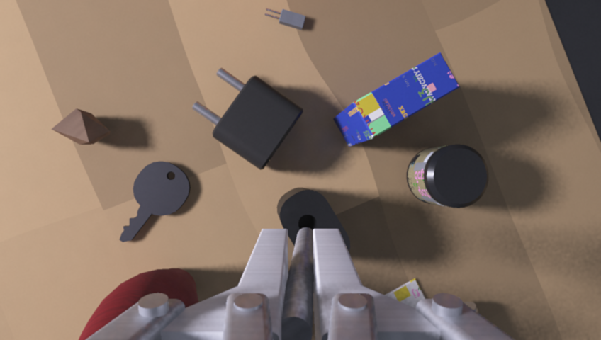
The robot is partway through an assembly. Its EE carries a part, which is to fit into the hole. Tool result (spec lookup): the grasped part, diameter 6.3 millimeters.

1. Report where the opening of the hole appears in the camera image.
(307, 223)

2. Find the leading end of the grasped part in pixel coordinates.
(306, 236)

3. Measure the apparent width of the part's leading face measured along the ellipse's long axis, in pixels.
18

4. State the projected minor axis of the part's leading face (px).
18

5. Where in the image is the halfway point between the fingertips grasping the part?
(300, 262)

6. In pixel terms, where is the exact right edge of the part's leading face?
(315, 236)

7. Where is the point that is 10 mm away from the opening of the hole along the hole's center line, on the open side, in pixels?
(310, 226)

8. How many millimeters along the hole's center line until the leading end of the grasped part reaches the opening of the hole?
Can't tell exactly from nearly end-on: roughly 9 to 27 mm. A look from the side would help.

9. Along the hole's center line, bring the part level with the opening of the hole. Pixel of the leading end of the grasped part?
(300, 227)

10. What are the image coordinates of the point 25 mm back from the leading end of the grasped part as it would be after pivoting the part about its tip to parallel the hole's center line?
(315, 249)

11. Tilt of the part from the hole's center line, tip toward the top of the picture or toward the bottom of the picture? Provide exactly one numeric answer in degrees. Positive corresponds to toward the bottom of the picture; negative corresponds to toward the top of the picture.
-4.6

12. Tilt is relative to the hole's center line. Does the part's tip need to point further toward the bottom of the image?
Yes

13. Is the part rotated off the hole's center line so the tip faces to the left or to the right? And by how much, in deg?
7.5° right

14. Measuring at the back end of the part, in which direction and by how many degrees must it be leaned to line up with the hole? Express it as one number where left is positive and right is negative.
-7.5°

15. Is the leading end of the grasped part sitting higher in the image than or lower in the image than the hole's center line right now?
lower
